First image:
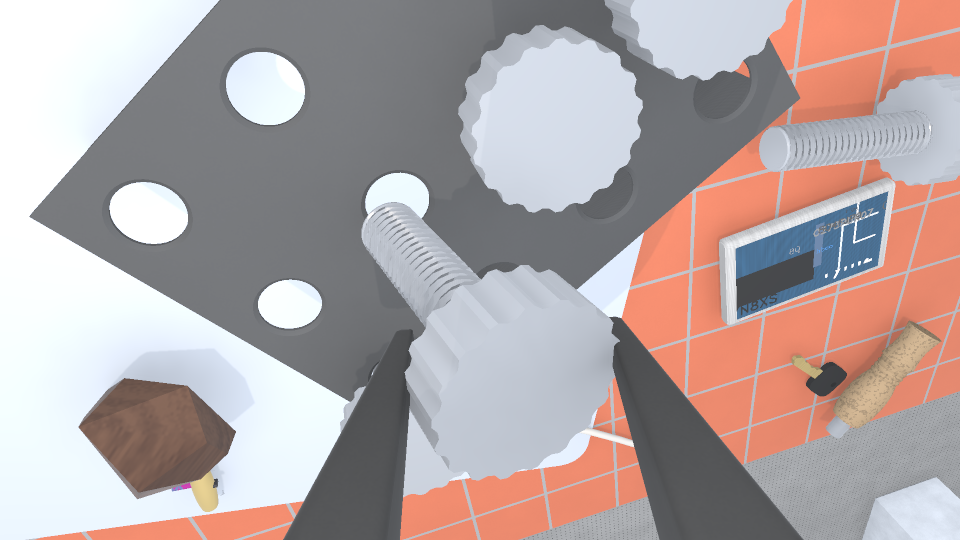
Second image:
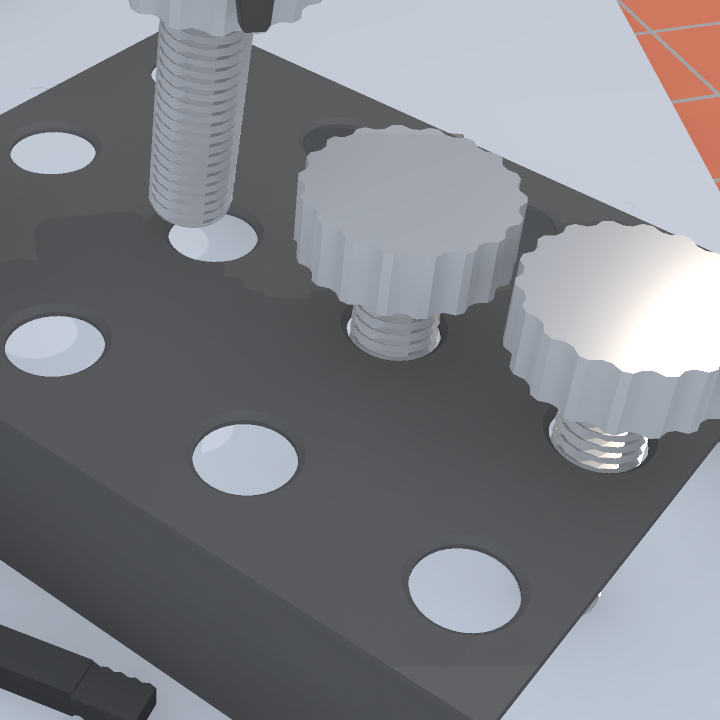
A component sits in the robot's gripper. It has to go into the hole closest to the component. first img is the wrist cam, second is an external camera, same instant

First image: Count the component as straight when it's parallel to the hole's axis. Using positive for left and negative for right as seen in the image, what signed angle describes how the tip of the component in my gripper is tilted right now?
13°
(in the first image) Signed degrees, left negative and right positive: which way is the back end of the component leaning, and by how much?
+13°
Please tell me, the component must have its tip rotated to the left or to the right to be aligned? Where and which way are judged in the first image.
To the right.
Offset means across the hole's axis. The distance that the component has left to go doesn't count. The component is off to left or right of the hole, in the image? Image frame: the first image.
Left
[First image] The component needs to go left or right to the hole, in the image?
Right
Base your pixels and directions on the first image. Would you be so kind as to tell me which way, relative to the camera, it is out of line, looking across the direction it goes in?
Away from the camera
